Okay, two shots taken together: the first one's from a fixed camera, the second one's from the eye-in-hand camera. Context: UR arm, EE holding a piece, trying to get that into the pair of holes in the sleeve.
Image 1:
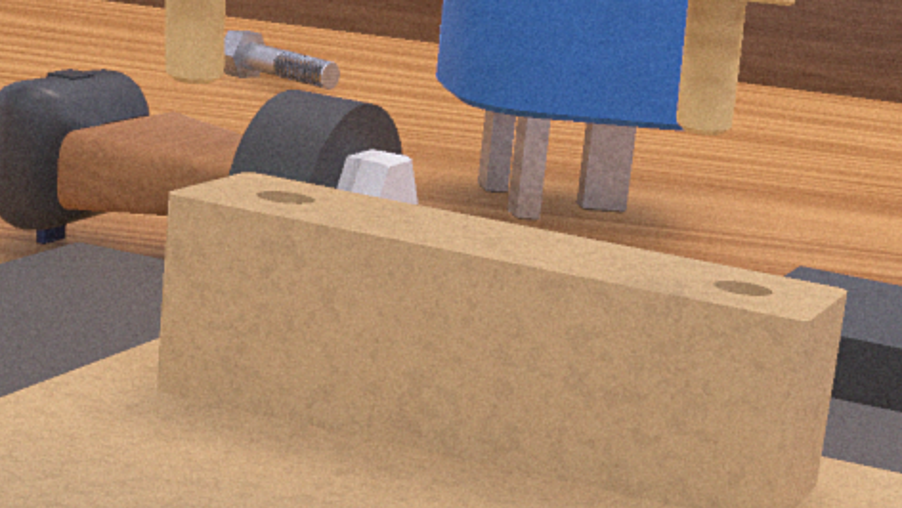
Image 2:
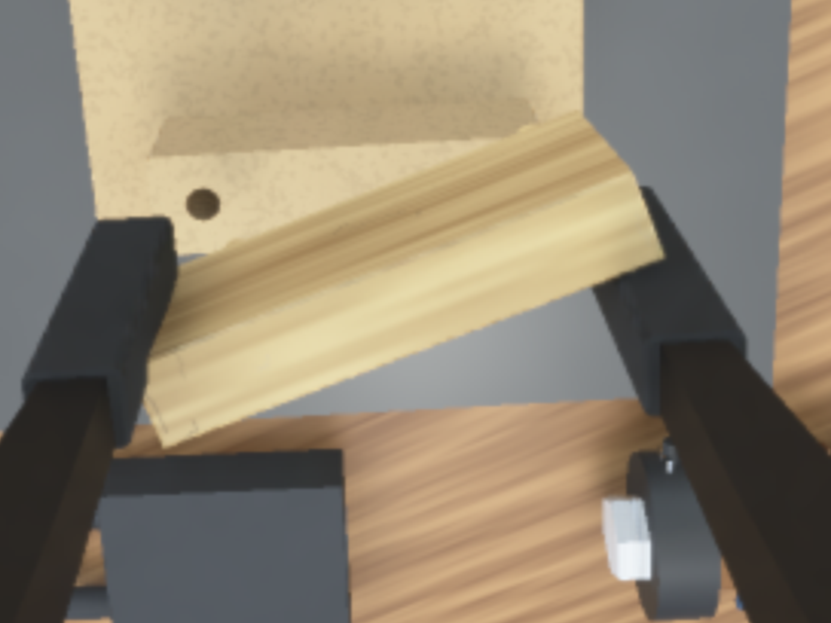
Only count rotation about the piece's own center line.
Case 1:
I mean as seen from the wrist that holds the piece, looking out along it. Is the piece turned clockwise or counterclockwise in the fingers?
Counterclockwise
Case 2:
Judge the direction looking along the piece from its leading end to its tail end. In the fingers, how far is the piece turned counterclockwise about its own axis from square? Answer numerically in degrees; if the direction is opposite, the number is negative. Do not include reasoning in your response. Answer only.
-18.5
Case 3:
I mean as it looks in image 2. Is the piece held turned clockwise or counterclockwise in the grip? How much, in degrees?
Counterclockwise, 18.5°
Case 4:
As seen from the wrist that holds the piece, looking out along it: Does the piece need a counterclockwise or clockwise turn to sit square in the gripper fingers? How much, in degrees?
Clockwise, 18.5°
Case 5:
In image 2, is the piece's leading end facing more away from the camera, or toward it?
Away
